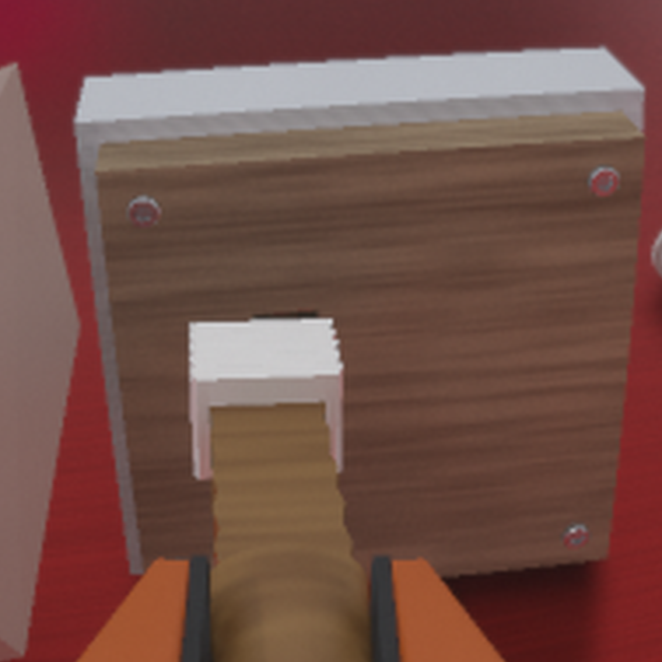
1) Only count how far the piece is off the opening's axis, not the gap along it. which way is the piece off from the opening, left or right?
left
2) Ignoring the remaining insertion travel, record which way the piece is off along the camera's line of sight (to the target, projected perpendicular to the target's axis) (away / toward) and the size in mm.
Toward, 3.3 mm
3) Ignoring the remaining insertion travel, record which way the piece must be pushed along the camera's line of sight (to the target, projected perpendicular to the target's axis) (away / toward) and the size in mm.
Away, 3.3 mm
